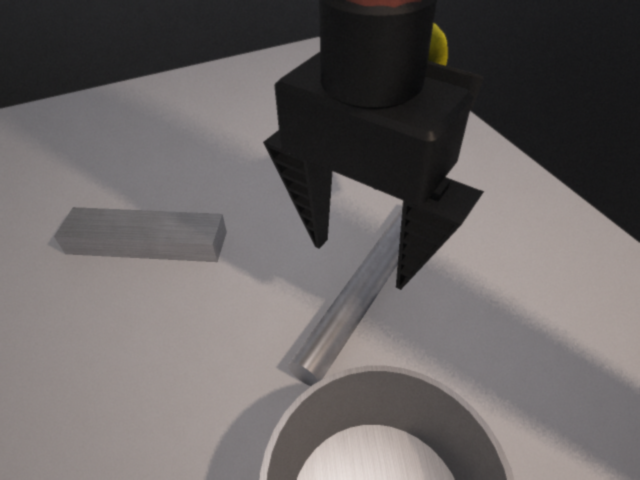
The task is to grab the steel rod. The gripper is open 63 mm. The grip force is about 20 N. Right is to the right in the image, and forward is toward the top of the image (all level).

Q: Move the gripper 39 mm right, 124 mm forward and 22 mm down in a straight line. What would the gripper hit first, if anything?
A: Nothing
